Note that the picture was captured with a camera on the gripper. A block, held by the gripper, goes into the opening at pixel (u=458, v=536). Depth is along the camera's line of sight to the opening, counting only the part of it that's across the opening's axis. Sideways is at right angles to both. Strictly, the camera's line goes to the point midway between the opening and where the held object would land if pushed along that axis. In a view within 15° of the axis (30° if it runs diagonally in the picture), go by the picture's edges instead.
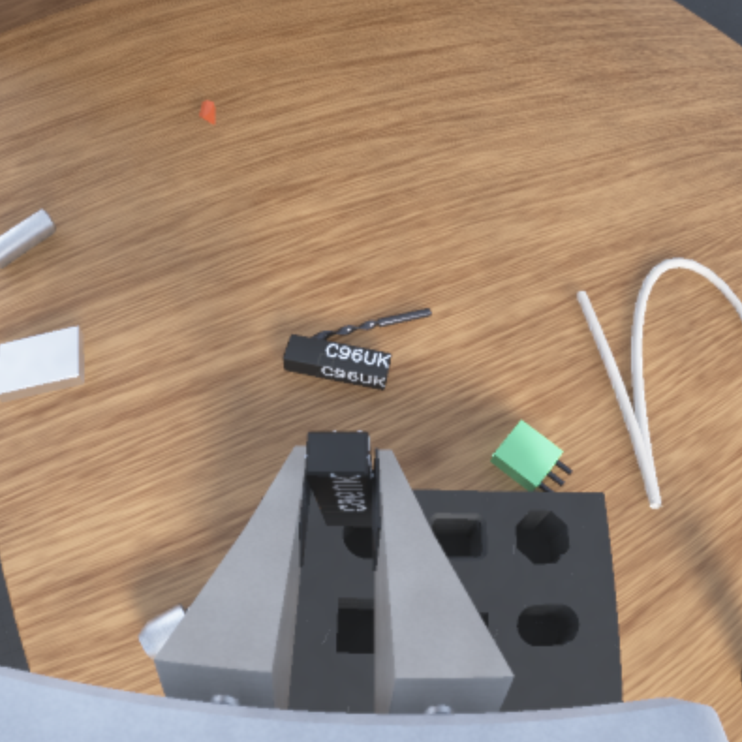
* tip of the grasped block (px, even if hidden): [350, 509]
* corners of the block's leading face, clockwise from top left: [330, 494], [372, 494], [372, 524], [328, 524]
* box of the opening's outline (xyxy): [432, 516, 483, 556]
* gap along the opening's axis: 27 mm
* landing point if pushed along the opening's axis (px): [348, 532]

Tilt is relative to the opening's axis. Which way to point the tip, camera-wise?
Toward the camera.

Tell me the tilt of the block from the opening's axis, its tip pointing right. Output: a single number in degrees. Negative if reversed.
+4
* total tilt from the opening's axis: 7°
